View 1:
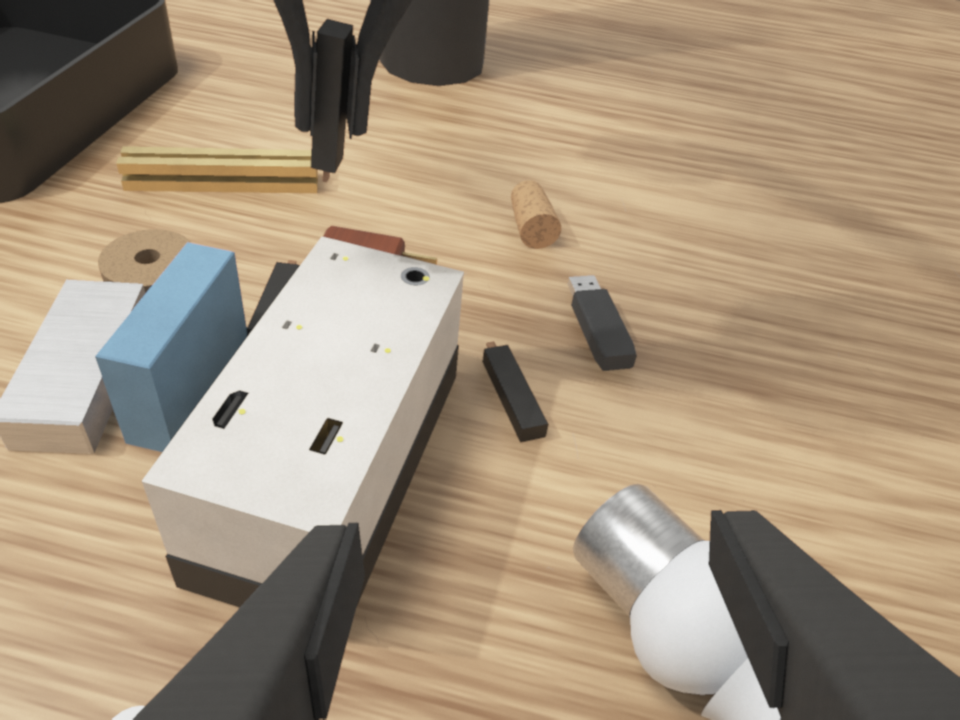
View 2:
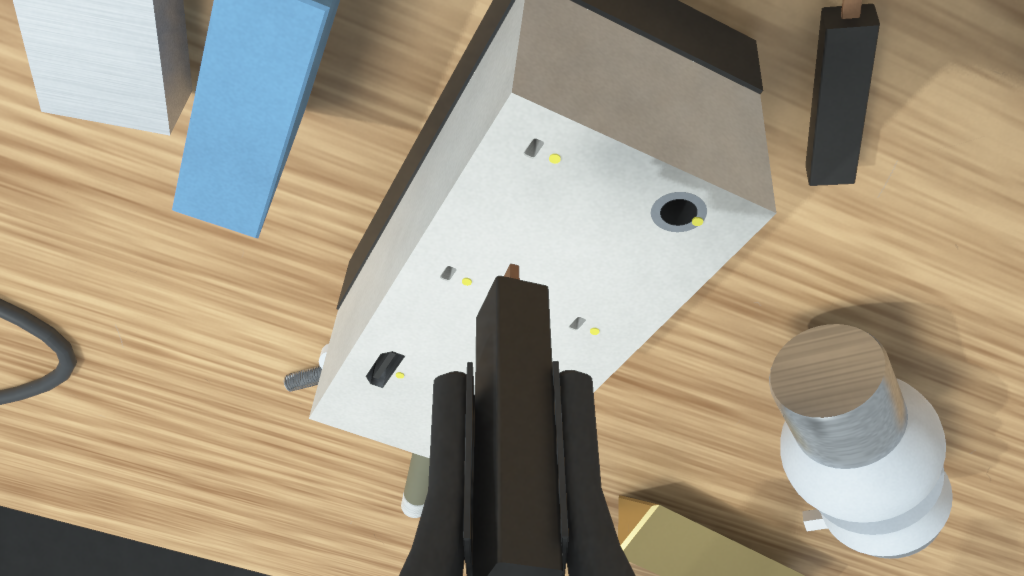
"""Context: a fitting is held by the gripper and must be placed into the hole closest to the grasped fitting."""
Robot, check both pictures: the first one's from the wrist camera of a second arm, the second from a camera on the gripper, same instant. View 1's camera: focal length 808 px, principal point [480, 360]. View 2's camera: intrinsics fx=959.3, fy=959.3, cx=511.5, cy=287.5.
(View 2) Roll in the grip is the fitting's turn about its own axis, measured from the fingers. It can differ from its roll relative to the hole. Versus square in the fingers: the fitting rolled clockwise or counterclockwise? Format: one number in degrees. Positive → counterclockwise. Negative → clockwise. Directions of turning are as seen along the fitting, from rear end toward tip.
-19
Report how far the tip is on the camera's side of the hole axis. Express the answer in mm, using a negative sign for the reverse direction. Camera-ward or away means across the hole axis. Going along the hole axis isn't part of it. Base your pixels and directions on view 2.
1.2
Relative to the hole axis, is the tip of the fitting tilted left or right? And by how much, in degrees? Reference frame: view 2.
Left, 6°
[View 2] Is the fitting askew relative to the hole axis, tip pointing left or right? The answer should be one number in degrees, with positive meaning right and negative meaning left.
-6
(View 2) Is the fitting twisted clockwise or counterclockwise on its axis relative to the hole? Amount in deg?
Counterclockwise, 8°
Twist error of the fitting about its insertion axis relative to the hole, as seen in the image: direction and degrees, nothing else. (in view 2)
counterclockwise 8°
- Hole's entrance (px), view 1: [334, 256]
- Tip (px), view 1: [326, 179]
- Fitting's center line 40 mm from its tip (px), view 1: [333, 59]
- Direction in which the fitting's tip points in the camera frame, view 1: [-0.18, 0.70, 0.69]
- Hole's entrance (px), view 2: [534, 148]
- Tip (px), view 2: [511, 271]
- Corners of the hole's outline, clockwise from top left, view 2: [534, 138], [545, 143], [534, 158], [523, 154]
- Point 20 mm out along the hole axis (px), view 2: [525, 231]
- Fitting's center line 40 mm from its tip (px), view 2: [515, 515]
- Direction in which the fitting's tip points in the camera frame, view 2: [-0.01, -0.76, 0.65]
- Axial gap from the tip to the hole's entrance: 29.8 mm
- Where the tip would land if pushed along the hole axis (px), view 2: [526, 142]
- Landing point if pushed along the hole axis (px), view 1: [330, 254]
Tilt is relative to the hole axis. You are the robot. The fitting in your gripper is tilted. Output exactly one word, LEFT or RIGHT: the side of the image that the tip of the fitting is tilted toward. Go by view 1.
LEFT
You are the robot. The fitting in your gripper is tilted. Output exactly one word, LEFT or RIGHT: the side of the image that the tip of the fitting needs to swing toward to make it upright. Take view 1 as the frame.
RIGHT
